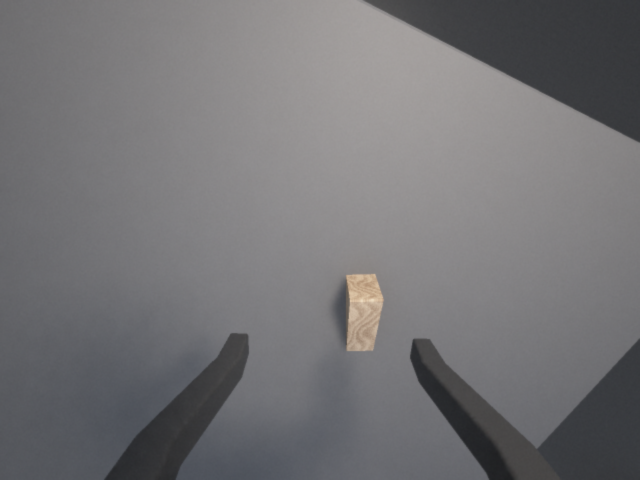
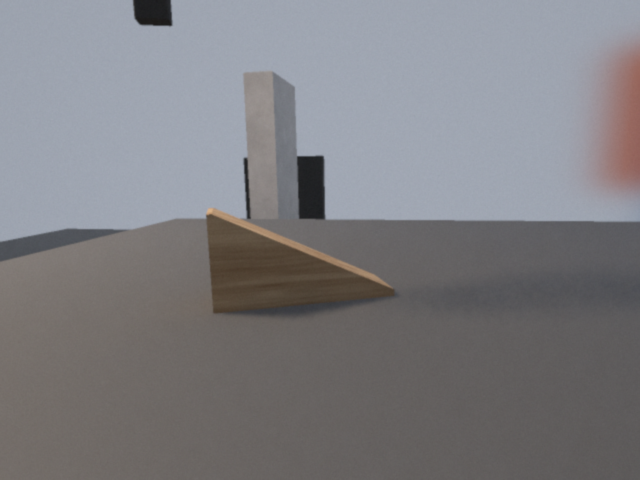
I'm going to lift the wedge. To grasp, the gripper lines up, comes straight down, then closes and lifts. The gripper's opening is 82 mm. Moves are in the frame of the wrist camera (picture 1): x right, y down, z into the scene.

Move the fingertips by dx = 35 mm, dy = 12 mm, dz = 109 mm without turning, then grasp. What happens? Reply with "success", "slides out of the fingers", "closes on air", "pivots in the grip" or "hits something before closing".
success

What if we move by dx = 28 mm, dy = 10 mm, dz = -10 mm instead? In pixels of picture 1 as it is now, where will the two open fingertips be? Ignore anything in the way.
(302, 371) and (474, 375)

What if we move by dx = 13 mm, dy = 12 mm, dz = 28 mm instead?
(280, 350) and (419, 354)
